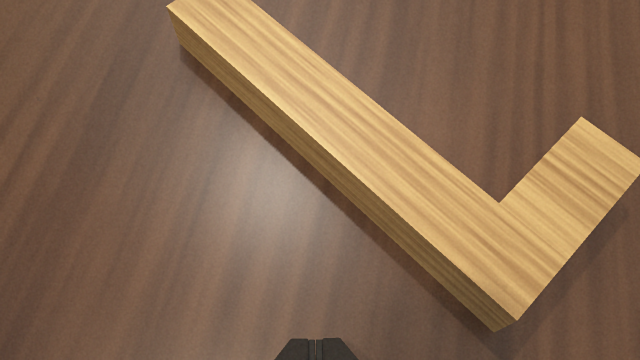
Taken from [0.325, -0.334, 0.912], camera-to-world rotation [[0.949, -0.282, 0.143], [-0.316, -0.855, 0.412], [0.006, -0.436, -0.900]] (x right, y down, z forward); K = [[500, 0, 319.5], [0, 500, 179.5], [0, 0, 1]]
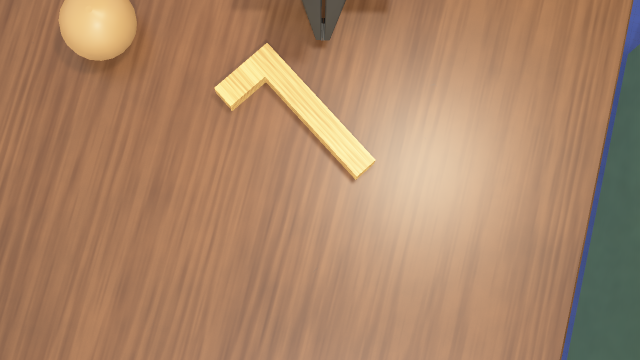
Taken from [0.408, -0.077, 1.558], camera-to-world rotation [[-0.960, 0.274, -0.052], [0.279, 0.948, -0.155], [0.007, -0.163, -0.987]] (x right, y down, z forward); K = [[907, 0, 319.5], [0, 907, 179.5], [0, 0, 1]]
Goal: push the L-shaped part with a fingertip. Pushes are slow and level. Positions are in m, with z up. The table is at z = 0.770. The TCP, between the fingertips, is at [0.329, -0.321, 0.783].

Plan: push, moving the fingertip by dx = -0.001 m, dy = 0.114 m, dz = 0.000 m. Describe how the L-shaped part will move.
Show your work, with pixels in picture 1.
The push goes from [315, 358] to [208, 19].
In picture 1, it goes mostly up.
The center of mass is at [386, 146]. Projected to the push's height, it's at [388, 139].
The push's line passes left of the center of mass.
Pushing up, left of the center of mass, turns it clockwise.
Answer: It slides, and turns clockwise by about 10° (seen from above).

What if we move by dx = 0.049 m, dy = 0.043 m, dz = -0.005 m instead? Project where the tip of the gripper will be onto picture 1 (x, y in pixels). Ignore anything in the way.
[426, 162]

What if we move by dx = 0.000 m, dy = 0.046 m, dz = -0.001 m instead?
[264, 195]
